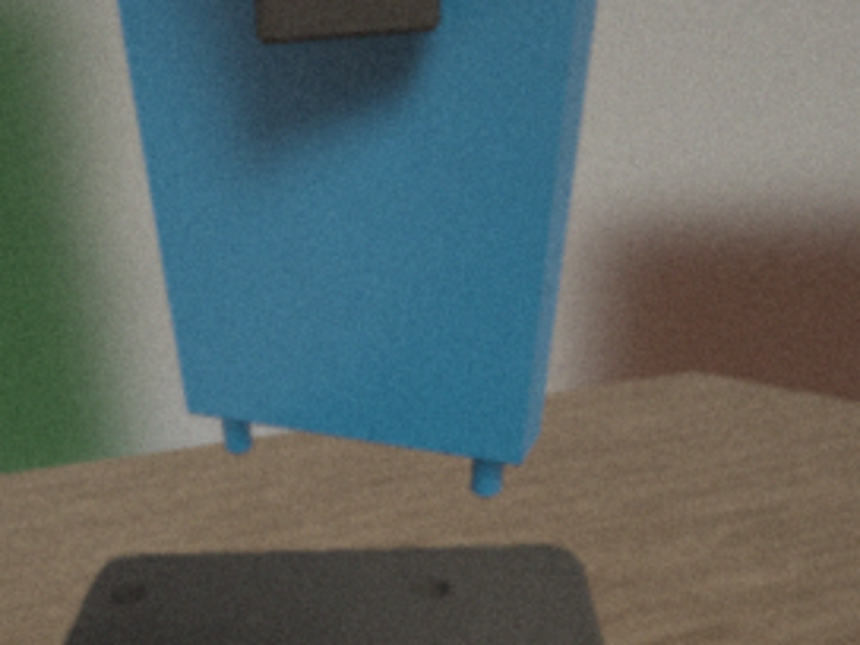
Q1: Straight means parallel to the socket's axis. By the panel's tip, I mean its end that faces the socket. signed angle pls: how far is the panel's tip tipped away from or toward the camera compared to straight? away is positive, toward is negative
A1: +2°
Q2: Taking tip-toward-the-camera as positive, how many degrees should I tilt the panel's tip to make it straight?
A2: 2 degrees
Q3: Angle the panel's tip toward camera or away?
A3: toward
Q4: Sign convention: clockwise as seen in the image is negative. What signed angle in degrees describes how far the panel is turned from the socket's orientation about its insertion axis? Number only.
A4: -21
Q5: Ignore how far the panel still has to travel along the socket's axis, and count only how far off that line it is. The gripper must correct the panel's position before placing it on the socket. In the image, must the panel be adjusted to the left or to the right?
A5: To the left
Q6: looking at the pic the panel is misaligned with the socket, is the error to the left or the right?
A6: to the right
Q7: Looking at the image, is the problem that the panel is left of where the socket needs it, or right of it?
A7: It's right of it.
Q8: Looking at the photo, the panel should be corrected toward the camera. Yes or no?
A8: Yes
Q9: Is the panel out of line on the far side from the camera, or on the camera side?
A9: On the far side from the camera, 23.6 mm.
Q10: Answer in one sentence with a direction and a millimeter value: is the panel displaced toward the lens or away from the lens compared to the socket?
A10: It is displaced 23.6 mm away from the lens.
